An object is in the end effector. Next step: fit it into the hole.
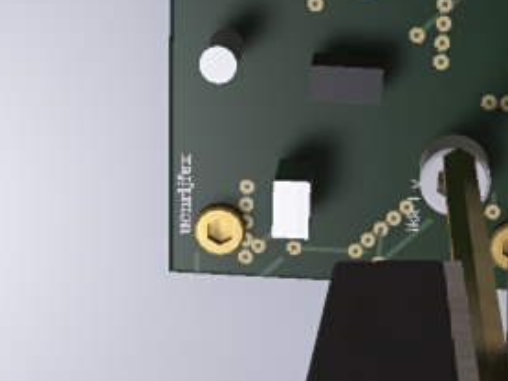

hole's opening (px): [455, 183]
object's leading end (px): [458, 164]
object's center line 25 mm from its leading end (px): [469, 245]
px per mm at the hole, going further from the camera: 9.6
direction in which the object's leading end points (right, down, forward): [0.01, -0.40, 0.92]
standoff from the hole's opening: 1.5 mm
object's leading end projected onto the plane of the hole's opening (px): [457, 159]
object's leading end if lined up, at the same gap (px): [455, 187]

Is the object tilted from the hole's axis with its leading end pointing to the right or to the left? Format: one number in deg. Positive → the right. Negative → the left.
-1

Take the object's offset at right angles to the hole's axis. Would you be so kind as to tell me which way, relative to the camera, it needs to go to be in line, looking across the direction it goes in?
Away from the camera

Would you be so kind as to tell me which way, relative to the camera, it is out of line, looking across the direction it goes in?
Toward the camera

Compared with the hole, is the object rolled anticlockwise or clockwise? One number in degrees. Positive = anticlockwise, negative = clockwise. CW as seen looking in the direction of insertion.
+4

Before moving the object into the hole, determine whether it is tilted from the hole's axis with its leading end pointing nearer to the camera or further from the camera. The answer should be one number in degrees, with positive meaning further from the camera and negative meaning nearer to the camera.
0

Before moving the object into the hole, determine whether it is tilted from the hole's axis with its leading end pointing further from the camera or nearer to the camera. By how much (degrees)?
0°
